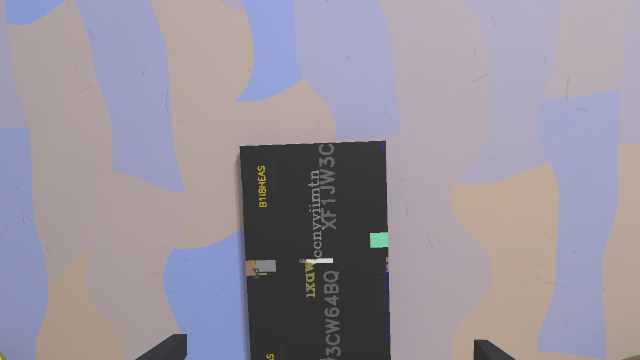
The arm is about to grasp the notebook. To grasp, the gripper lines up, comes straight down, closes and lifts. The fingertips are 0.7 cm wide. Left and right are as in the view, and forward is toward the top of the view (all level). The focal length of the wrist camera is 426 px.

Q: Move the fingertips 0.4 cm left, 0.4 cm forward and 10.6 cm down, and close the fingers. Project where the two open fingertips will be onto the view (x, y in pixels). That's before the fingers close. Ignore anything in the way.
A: (240, 253) and (405, 255)

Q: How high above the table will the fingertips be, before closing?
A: 0.8 cm

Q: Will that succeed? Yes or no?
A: Yes
